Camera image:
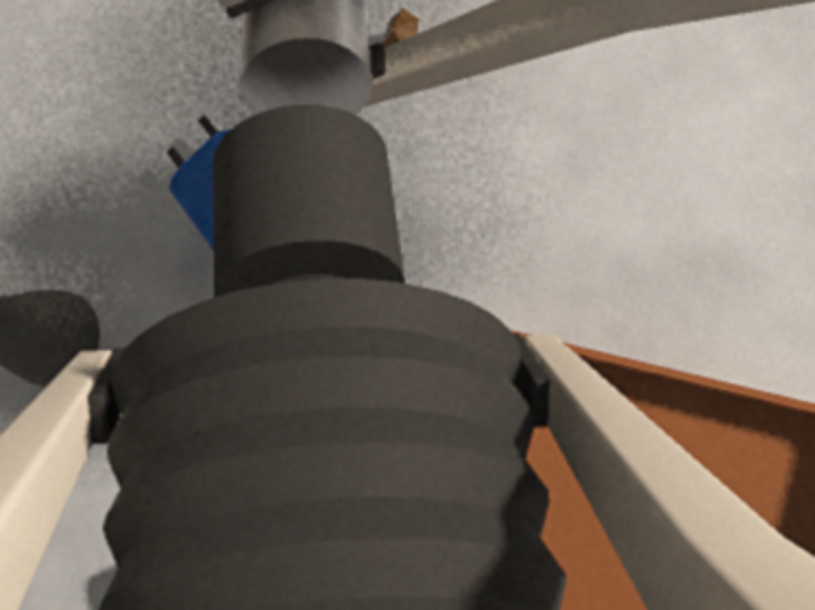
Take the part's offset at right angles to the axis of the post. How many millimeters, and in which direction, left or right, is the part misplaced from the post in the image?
1.3 mm, left
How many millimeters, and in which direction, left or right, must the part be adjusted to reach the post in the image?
1.3 mm, right
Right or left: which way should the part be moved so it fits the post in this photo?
right
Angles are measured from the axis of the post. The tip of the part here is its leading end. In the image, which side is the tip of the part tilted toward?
Left
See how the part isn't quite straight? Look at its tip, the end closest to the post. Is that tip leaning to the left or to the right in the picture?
Left
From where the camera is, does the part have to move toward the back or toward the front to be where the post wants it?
front
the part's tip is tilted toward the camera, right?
yes
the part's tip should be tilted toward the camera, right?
no
